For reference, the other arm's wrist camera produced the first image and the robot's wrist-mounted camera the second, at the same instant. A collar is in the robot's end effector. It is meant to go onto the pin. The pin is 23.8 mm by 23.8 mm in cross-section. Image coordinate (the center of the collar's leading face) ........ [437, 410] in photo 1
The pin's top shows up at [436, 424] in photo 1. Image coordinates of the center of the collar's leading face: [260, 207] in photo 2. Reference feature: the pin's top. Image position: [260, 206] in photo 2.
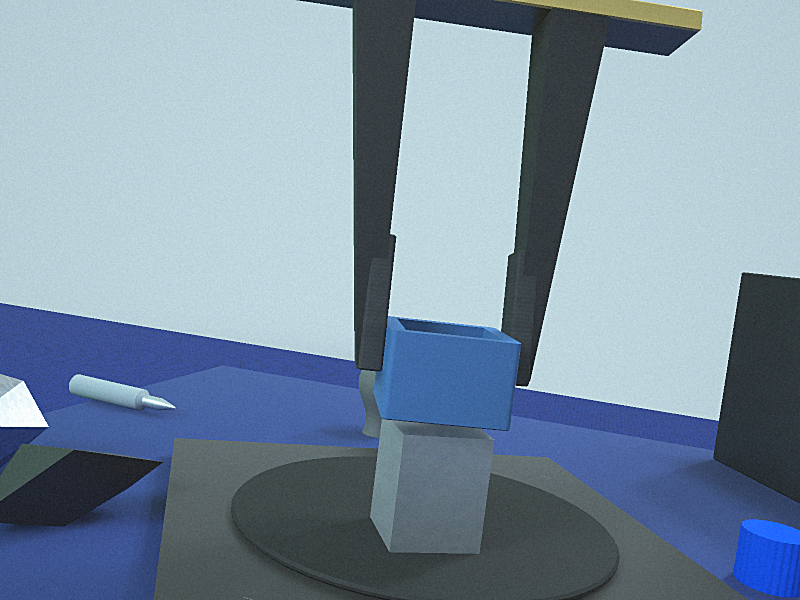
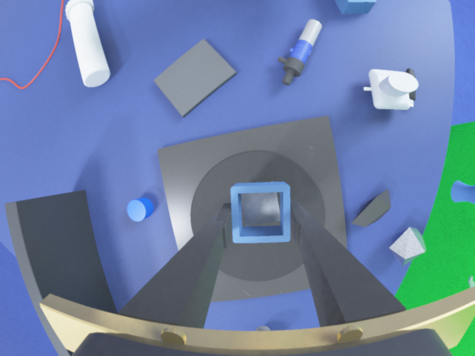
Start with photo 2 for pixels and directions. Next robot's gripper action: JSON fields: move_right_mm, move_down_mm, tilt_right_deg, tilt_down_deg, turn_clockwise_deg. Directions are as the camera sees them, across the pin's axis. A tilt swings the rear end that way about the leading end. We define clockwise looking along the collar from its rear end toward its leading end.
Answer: {"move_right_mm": -0.3, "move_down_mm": -0.1, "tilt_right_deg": 0, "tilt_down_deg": 0, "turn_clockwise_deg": -8}
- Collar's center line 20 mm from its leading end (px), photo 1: [446, 335]
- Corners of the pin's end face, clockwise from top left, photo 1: [382, 411], [464, 416], [494, 439], [403, 434]
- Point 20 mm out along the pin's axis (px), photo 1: [445, 350]
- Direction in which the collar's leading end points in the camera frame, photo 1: [-0.12, 0.99, 0.08]
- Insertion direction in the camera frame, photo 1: [-0.12, 0.99, 0.08]
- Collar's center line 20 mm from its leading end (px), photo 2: [261, 214]
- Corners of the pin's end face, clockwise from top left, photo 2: [239, 191], [275, 185], [281, 220], [245, 226]
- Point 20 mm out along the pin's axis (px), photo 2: [260, 212]
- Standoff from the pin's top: 3.9 mm
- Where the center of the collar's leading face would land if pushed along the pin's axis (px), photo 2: [260, 206]
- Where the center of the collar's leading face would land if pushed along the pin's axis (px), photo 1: [435, 424]
